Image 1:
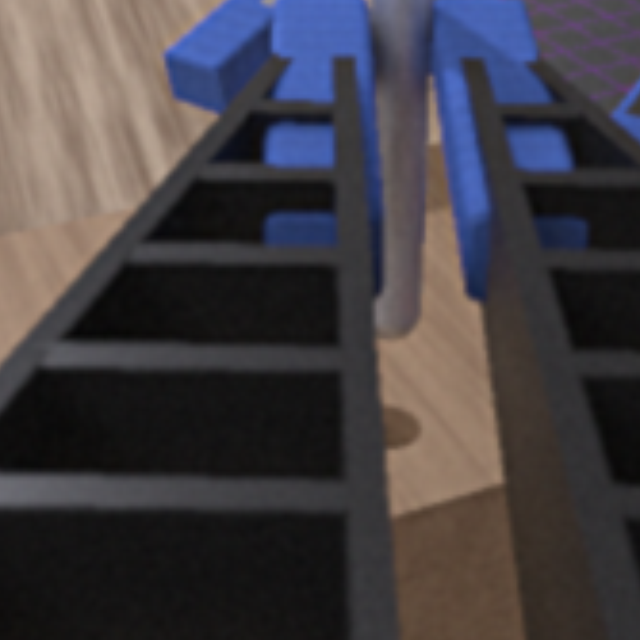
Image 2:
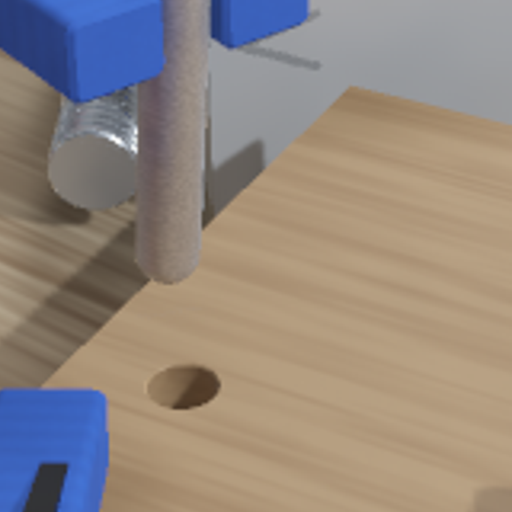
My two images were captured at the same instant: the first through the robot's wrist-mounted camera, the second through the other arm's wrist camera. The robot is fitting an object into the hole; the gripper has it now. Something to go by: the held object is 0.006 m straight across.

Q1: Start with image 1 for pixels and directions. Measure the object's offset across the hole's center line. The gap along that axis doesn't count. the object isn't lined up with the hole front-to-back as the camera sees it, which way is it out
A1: forward, toward the camera

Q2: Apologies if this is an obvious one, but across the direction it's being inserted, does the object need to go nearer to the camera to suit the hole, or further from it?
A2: further

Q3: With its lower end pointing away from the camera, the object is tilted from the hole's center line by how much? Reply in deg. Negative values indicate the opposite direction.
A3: -8
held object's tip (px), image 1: (389, 336)
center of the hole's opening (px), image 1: (387, 426)
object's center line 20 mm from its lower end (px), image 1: (397, 138)
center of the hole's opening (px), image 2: (182, 385)
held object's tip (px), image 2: (167, 275)
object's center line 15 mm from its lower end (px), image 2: (170, 146)
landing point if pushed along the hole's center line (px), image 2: (172, 375)
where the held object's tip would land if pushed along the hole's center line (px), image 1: (387, 438)
